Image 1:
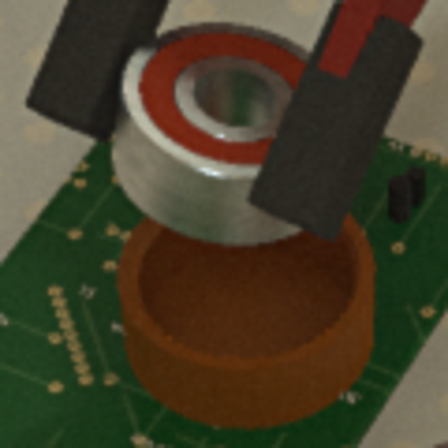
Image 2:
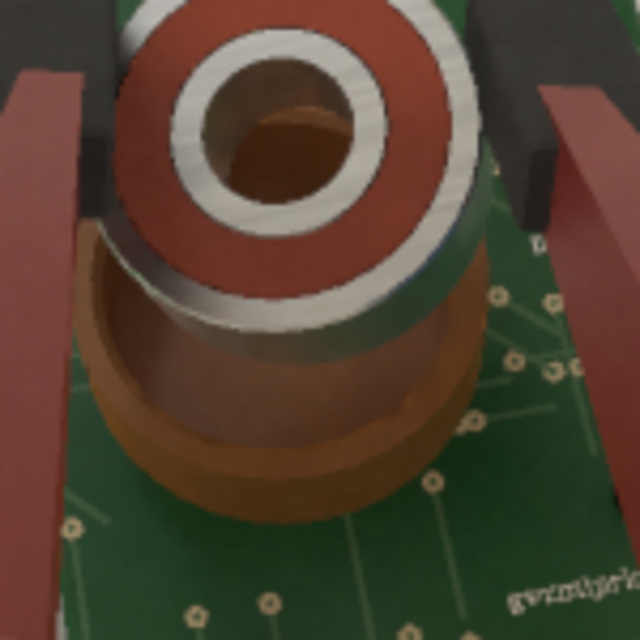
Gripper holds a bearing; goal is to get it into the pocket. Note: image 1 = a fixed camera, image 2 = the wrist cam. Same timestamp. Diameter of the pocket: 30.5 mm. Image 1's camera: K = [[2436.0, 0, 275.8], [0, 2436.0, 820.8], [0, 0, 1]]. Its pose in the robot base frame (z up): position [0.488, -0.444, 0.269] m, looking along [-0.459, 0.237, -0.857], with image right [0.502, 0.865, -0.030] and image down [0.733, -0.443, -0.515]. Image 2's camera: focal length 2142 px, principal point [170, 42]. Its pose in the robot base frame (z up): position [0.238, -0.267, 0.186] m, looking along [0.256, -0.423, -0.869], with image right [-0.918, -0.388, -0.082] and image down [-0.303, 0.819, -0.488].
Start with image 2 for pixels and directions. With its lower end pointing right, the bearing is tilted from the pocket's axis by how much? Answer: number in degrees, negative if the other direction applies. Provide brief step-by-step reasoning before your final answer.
Lower end at [300, 175]
10 mm back along its center line: [280, 136]
If it were straight, that would be at [296, 117]
The difference has a component of 17.6 px left
At about 13.46 px/mm, that's 17.6 / 13.46 = 1.3 mm
Its tail end leans asin(1.3 / 10) = 7° that way, so its lower end points right
Answer: 7
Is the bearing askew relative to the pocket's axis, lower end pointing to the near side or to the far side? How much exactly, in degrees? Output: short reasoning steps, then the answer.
If it were straight, the bearing would be seen about 26° from end-on
It's seen about 19° from end-on
Its tail end leans 26 - 19 = 7° to the near side, so its lower end points to the far side
Answer: far side, 7 degrees
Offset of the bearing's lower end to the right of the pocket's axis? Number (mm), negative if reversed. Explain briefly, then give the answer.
Lower end at [300, 175], pocket at [276, 274]
Gap along the axis ≈ 18.9 mm
Pushed straight in, it lands at [307, 270]
Its miss has a component of 30.2 px right
Scale that way ≈ 11.61 px/mm
Offset = 30.2 / 11.61 = 2.6 mm
Answer: 2.6
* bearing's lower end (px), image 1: [223, 164]
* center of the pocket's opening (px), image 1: [245, 271]
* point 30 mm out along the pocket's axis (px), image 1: [236, 108]
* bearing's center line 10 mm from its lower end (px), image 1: [234, 106]
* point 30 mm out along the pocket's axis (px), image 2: [261, 115]
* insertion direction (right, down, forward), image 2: [0.08, 0.49, 0.87]
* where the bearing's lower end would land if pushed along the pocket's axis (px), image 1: [230, 264]
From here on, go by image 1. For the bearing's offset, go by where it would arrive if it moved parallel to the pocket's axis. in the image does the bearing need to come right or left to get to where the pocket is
right
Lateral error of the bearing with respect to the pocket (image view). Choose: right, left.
Left
